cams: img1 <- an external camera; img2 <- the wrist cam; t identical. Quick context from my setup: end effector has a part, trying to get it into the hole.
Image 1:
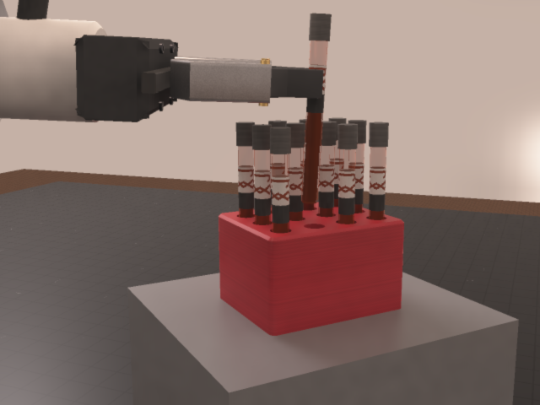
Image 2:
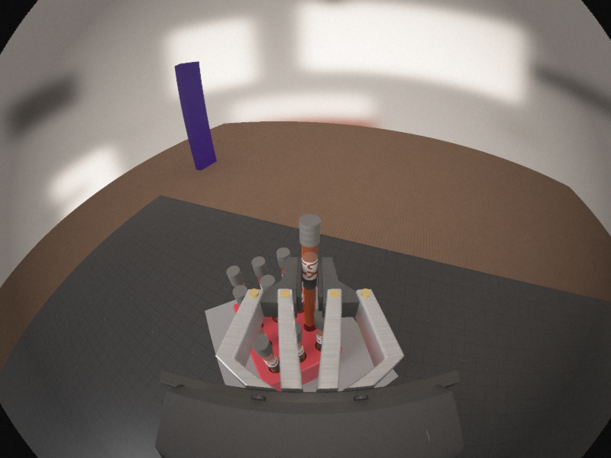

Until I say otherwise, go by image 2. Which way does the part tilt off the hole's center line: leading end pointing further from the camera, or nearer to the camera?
nearer
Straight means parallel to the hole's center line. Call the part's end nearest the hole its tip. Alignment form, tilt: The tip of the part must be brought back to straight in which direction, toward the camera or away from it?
The tip must be brought back 2.8° away from the camera.
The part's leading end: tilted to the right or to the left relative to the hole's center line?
left
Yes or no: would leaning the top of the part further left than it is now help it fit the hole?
yes
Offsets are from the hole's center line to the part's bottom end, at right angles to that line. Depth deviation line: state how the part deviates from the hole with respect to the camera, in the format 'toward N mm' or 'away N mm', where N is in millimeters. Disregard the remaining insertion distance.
toward 2.8 mm
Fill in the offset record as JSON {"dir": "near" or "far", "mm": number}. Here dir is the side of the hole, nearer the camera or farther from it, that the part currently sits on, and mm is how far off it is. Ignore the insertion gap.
{"dir": "near", "mm": 2.8}
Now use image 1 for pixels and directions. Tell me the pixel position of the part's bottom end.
(309,202)
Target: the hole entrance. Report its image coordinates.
(314,226)
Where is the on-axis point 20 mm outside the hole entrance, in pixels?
(314,189)
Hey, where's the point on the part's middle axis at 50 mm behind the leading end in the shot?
(315,106)
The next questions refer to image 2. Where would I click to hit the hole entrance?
(310,325)
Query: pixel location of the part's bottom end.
(309,321)
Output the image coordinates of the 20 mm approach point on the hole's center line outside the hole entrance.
(309,314)
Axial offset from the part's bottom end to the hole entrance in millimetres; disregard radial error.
13.0 mm
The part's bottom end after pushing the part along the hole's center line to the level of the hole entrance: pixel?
(310,328)
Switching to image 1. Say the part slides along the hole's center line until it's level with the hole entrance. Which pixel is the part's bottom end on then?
(309,226)
